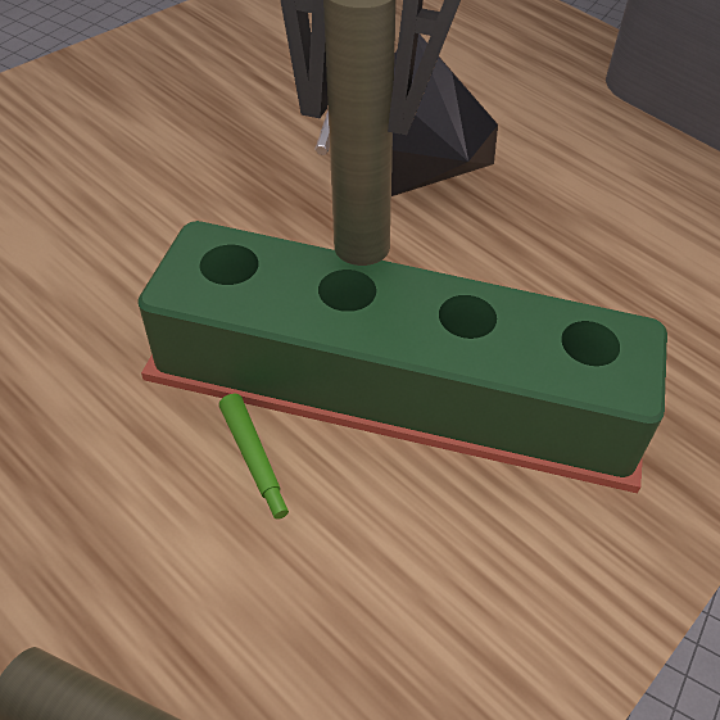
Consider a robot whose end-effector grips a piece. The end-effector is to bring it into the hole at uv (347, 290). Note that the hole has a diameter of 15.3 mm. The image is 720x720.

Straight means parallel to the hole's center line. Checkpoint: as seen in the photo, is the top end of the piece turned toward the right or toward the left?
left

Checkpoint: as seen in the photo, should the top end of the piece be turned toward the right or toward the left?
right

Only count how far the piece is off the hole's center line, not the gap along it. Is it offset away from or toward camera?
Away

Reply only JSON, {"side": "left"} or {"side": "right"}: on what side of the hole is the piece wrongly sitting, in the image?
{"side": "right"}

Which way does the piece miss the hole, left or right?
right

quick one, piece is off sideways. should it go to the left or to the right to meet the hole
to the left
